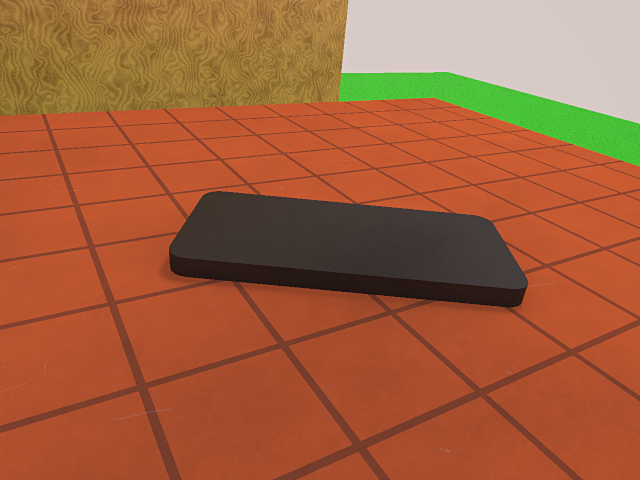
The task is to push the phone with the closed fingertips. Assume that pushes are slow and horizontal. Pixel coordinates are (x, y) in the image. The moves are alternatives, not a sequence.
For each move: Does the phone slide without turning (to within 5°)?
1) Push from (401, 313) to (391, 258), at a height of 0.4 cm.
No.
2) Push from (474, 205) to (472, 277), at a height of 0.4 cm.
No.
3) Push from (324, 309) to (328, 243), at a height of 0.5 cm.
No.
